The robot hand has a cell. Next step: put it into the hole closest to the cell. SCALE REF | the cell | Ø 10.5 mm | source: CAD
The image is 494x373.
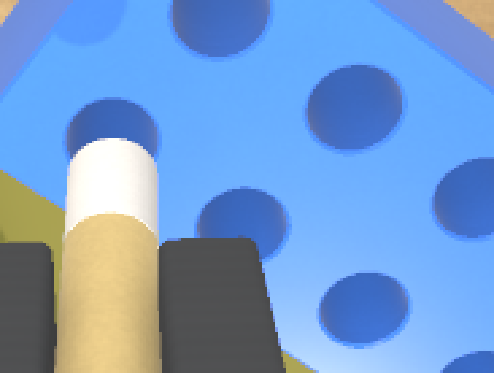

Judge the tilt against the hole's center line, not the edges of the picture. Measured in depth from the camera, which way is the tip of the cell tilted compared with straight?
Toward the camera
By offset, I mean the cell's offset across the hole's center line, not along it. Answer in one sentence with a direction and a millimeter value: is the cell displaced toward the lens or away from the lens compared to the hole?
It is displaced 3 mm toward the lens.
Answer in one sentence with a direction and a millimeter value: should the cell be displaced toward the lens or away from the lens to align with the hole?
It should be displaced 3 mm away from the lens.
